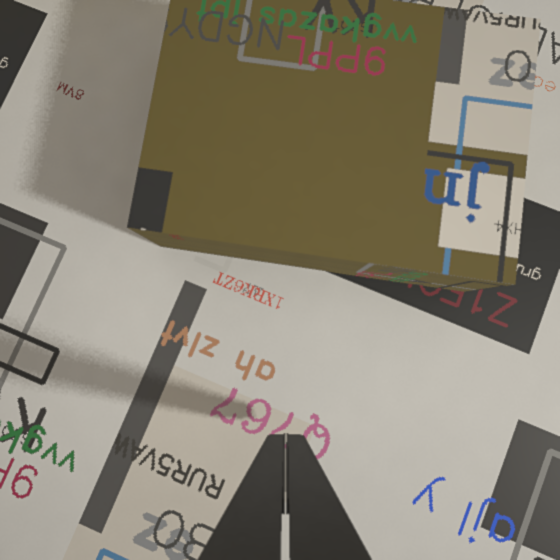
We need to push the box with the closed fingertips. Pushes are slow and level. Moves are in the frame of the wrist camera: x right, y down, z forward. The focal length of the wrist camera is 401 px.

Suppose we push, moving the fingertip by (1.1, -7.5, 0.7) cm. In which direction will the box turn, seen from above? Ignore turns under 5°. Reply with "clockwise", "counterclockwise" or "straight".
straight

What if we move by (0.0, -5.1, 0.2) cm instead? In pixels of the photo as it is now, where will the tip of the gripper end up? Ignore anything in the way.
(285, 273)
